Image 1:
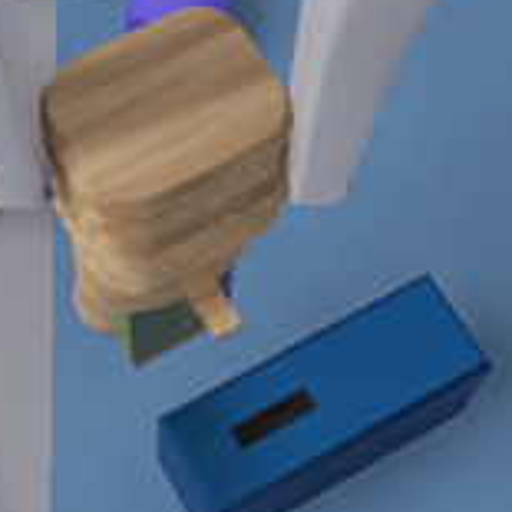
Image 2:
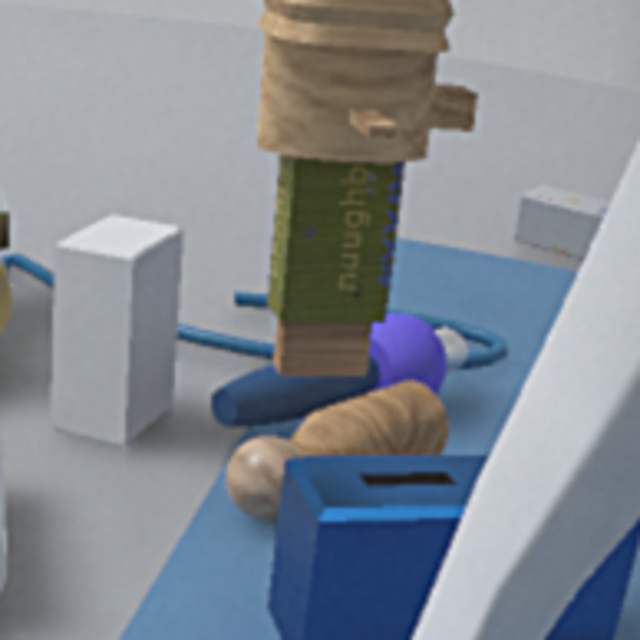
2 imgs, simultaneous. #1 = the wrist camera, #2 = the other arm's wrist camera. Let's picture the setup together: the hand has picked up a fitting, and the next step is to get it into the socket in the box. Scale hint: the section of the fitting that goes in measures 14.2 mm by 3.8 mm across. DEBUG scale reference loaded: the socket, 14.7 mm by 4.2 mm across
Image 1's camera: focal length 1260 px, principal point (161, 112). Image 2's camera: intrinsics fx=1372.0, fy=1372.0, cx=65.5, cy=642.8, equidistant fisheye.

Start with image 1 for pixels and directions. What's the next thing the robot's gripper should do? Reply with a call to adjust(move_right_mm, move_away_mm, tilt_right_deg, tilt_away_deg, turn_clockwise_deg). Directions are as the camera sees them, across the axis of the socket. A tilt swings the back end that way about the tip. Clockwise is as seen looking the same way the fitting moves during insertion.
adjust(18.2, -7.5, 0, 0, 0)
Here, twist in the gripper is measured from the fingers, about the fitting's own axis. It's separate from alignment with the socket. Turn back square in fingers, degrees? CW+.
+28.0°
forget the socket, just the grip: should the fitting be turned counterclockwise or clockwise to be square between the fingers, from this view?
clockwise
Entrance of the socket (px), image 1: (273, 418)
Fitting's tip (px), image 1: (169, 340)
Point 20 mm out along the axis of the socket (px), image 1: (282, 380)
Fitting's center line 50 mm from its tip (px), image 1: (167, 205)
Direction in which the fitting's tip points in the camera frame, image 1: [0.01, 0.50, 0.87]
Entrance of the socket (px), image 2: (407, 479)
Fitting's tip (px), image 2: (319, 371)
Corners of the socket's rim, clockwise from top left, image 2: (357, 473), (447, 472), (456, 484), (366, 486)
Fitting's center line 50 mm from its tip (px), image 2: (351, 54)
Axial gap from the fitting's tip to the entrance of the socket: 10.6 mm
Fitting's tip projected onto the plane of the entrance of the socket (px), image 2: (312, 432)
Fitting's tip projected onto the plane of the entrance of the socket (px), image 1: (169, 361)
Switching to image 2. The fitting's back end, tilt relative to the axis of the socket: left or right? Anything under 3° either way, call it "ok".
ok
